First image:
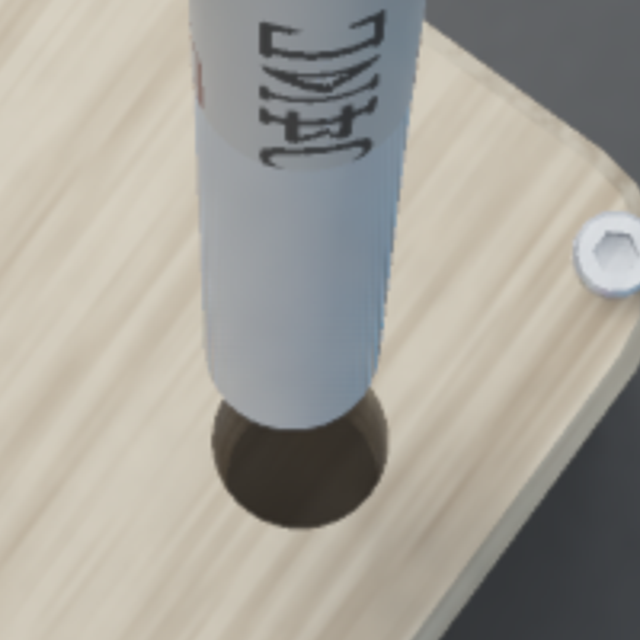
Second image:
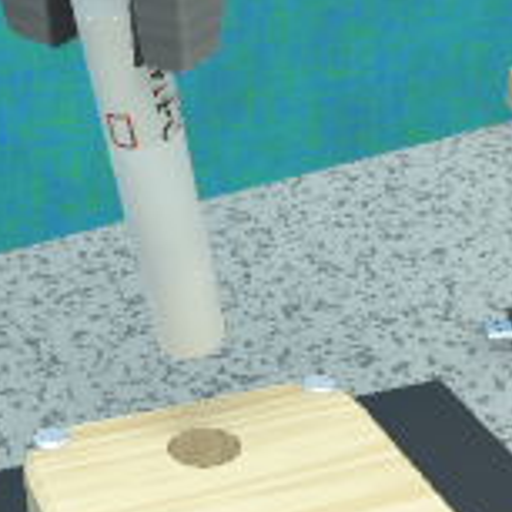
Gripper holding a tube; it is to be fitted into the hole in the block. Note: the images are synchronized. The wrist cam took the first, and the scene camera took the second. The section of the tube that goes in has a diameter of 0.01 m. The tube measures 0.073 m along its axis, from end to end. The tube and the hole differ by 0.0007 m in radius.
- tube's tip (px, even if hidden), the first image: (291, 352)
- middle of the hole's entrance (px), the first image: (300, 441)
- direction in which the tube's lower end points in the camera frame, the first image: [-0.02, 0.29, 0.96]
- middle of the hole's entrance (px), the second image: (204, 447)
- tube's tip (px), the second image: (192, 339)
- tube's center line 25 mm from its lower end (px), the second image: (159, 197)
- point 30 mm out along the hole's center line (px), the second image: (201, 271)
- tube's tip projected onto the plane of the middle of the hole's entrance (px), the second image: (194, 457)
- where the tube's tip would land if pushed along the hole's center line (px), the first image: (294, 390)
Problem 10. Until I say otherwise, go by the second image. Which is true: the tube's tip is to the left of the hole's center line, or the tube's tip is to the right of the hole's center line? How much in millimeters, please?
1.5 mm left
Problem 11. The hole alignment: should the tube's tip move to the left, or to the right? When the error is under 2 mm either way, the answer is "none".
none
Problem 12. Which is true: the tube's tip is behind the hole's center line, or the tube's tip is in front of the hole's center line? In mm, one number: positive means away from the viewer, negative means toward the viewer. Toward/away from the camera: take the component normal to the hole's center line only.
-2.9
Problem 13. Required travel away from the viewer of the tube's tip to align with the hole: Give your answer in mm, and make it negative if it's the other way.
2.9
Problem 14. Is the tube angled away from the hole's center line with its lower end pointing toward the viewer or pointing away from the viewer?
away
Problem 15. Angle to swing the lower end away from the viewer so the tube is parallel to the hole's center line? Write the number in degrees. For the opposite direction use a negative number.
-11
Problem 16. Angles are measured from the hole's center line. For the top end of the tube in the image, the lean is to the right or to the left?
left
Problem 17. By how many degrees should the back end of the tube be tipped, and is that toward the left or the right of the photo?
9°, toward the right.
